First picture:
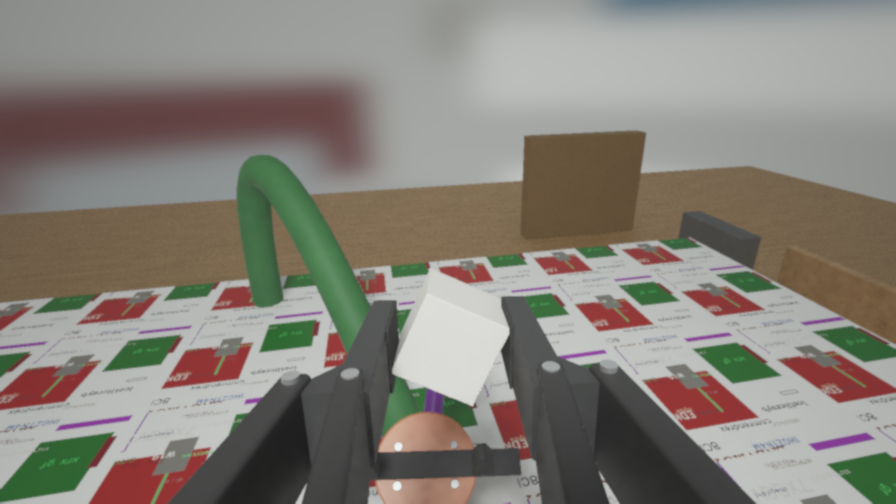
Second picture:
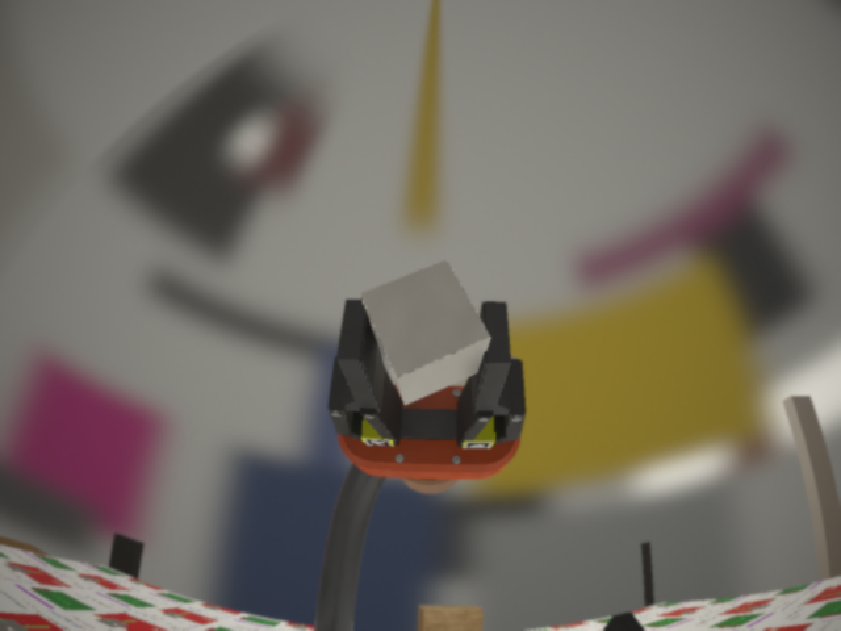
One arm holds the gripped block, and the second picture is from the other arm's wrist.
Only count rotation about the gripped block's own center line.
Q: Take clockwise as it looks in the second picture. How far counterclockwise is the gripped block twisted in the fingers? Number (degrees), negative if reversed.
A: 26
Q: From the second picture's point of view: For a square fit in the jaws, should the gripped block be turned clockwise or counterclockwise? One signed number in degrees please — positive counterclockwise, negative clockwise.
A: -26
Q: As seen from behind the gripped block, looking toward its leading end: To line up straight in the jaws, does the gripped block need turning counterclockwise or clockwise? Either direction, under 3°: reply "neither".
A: Counterclockwise
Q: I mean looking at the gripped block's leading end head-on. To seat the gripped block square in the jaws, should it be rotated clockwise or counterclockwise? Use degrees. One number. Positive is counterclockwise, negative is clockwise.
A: -26
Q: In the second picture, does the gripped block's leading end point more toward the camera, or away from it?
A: Toward
